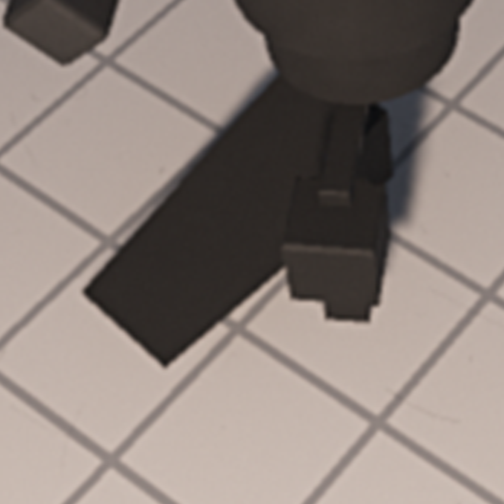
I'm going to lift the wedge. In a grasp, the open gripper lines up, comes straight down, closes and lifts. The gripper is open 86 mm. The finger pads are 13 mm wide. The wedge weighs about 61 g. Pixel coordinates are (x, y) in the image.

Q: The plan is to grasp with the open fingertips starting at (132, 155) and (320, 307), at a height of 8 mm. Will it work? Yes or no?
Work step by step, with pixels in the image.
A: Way in: clear.
The fingers overlap it by 11 mm from their tips.
Width at the pads: 37 mm
Once gripped, the pads press on it head-on.
Weight: about 61 g
Center of mass: (270, 187), 19 mm horizontally from the middle of where it's gripped
The pads can hold that.
Answer: Yes
